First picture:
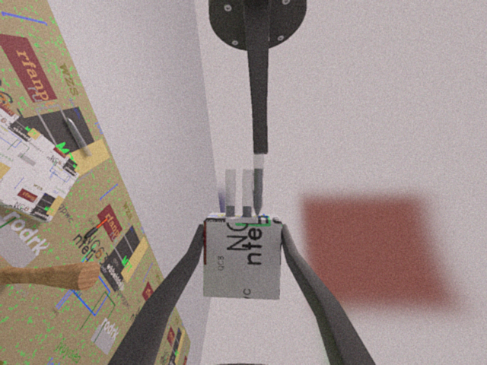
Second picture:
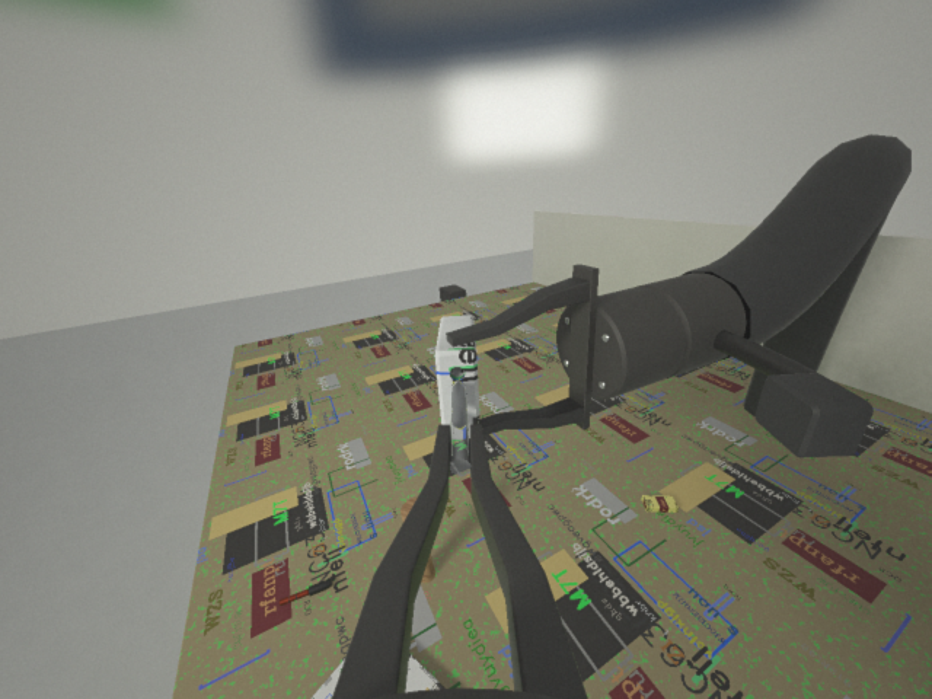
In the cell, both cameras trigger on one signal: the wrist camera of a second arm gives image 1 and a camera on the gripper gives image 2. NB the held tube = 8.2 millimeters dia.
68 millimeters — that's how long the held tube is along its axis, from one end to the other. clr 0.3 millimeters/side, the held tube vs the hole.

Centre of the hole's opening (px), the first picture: [263, 216]
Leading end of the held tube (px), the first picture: [257, 216]
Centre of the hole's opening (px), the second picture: [457, 373]
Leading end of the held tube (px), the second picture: [458, 381]
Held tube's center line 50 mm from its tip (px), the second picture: [459, 437]
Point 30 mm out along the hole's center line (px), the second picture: [456, 403]
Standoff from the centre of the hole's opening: 0.2 mm
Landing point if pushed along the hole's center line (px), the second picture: [458, 381]
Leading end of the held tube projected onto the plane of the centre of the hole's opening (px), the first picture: [257, 216]

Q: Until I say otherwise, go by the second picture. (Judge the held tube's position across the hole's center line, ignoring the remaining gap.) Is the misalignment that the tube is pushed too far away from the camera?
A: Yes

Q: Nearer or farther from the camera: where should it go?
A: nearer

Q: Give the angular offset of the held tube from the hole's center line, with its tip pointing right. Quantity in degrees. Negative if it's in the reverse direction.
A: -1.2

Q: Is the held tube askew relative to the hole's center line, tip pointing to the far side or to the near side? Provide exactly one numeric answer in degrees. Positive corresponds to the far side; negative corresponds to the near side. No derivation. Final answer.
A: 0.2

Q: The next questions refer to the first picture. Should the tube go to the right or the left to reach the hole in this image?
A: The right

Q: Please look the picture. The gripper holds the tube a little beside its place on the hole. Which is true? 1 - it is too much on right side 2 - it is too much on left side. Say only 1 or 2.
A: 2
